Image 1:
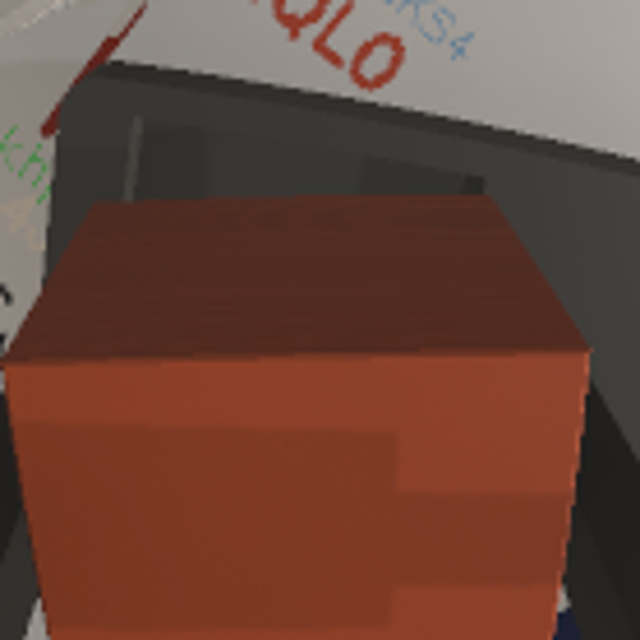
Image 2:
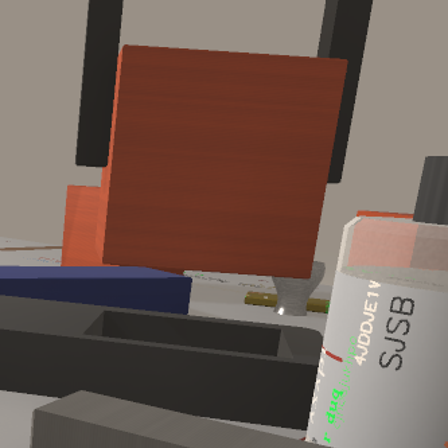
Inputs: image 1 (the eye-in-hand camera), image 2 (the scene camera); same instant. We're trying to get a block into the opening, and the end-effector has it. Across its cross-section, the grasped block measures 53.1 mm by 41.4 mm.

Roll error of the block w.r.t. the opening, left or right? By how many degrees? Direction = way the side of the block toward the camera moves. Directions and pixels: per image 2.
Right, 11 deg
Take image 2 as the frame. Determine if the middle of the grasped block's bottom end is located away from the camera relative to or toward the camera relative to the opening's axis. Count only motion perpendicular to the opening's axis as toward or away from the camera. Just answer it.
Away
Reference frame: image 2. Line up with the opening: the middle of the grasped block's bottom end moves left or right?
Right
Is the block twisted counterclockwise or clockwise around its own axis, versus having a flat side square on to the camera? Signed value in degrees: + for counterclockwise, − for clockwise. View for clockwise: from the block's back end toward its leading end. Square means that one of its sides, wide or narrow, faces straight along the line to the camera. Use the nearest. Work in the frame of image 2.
10
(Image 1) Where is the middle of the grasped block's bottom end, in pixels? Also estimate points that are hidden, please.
(294, 338)
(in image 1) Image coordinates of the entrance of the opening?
(287, 276)
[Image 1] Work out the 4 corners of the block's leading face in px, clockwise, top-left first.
(94, 201), (489, 193), (473, 463), (121, 470)
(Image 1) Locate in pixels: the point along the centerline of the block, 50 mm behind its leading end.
(299, 541)
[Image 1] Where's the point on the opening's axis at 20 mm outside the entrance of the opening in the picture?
(288, 326)
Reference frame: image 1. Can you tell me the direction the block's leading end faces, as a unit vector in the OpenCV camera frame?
[-0.02, -0.46, 0.89]
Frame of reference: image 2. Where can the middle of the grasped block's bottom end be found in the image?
(192, 262)
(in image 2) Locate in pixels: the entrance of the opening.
(188, 331)
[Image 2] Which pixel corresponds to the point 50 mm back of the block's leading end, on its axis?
(217, 71)
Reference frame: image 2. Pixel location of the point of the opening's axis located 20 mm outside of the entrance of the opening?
(197, 260)
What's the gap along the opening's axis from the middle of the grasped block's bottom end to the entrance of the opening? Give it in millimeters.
19.1 mm
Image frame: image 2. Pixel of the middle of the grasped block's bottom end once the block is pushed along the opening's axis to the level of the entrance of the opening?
(183, 329)
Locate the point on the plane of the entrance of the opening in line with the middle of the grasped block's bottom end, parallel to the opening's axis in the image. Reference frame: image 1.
(294, 290)
